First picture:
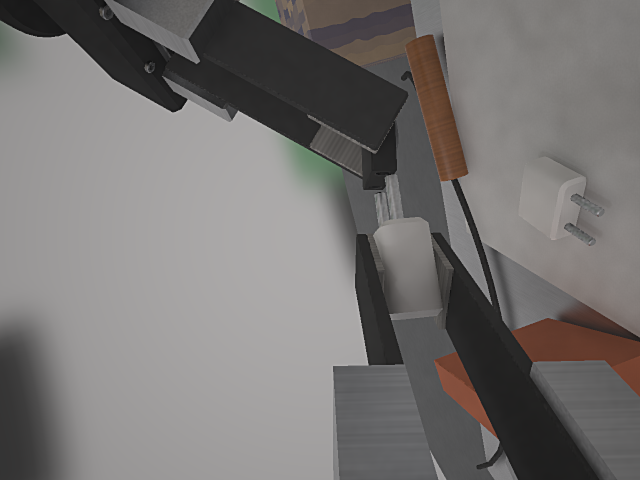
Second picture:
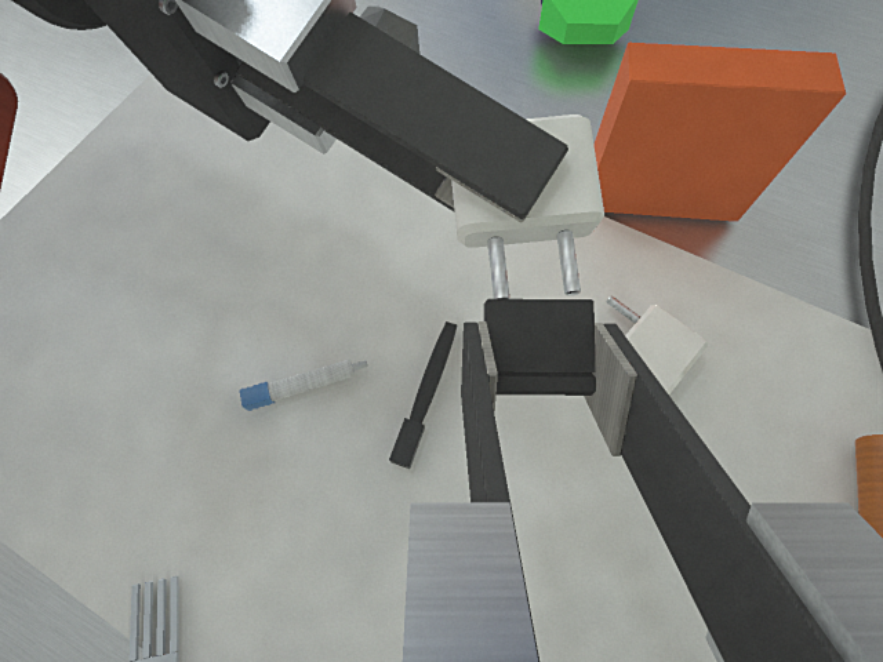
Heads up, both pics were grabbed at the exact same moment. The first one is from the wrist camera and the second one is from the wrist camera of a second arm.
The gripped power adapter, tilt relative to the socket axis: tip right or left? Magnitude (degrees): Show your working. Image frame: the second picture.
Tip at (537, 297)
20 mm back along its center line: (528, 227)
If it were straight, that would be at (536, 224)
The difference has a component of 8.0 px left
At about 3.72 px/mm, that's 8.0 / 3.72 = 2.2 mm
Its tail end leans asin(2.2 / 20) = 6° that way, so its tip points right
Final answer: Right, 6 degrees
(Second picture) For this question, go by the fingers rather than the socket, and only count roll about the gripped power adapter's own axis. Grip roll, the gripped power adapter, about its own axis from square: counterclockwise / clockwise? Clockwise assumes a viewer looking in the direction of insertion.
Clockwise
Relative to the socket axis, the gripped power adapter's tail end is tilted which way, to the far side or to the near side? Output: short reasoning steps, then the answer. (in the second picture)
Tip at (537, 297)
20 mm back along its center line: (528, 227)
If it were straight, that would be at (536, 224)
The difference has a component of 1.4 px to the far side
At about 1.02 px/mm, that's 1.4 / 1.02 = 1.4 mm
Its tail end leans asin(1.4 / 20) = 4° that way, so its tip points to the near side
Final answer: Far side
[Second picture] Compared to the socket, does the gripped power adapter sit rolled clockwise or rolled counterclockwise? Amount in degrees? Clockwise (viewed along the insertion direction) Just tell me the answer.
Clockwise, 3 degrees
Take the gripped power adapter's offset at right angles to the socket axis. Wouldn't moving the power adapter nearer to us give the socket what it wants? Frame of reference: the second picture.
Yes
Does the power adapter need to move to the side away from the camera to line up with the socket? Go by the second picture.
No
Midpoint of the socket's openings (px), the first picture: (378, 181)
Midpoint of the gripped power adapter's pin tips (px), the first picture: (384, 185)
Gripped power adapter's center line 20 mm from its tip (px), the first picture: (392, 237)
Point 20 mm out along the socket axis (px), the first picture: (380, 234)
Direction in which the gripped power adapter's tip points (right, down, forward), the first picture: [-0.10, -0.97, 0.21]
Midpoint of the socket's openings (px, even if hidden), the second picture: (537, 301)
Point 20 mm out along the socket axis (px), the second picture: (536, 226)
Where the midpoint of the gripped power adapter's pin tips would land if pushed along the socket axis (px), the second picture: (537, 302)
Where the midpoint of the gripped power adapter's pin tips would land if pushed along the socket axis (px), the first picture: (384, 181)
